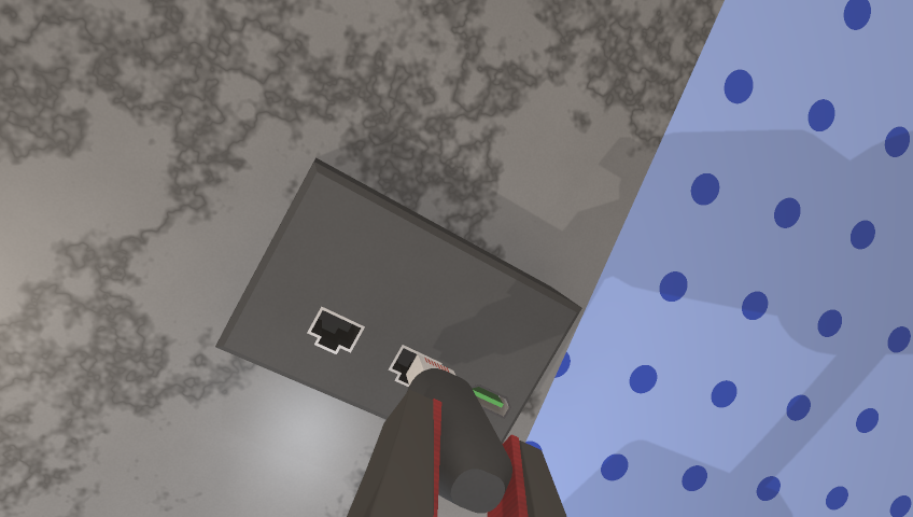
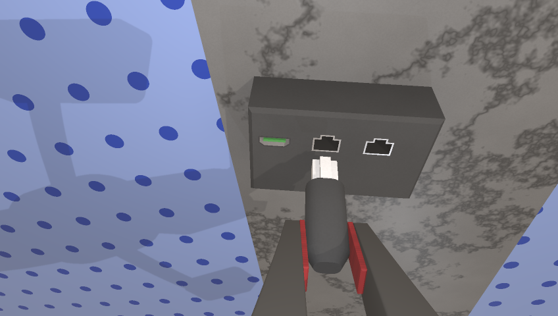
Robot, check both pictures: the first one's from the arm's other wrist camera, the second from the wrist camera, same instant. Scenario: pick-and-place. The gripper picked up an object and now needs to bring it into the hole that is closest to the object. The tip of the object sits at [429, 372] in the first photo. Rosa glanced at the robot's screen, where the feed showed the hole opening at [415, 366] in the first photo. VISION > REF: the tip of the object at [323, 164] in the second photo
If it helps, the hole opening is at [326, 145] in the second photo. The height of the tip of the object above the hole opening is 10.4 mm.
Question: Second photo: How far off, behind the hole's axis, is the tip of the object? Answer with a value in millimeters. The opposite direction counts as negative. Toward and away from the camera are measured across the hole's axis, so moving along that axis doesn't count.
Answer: 3.1
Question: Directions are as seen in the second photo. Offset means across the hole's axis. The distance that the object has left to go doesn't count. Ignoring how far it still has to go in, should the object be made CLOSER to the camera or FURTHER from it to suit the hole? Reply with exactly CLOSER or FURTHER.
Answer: CLOSER
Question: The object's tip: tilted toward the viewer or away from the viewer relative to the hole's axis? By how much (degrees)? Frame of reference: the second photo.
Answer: away, 1°
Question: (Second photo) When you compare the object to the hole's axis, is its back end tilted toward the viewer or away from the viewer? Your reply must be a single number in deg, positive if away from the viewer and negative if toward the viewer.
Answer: -1
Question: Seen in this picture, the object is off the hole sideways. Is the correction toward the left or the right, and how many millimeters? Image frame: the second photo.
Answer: Toward the right, 1.5 mm
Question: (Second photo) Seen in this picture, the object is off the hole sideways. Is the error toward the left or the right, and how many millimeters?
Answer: Toward the left, 1.5 mm
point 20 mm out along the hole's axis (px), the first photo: [426, 395]
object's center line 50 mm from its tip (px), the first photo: [471, 476]
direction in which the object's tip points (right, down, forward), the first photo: [-0.21, -0.22, 0.95]
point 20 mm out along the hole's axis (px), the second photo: [327, 174]
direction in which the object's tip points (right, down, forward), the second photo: [0.07, -0.69, 0.72]
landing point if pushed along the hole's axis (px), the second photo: [323, 149]
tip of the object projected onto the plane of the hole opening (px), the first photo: [423, 358]
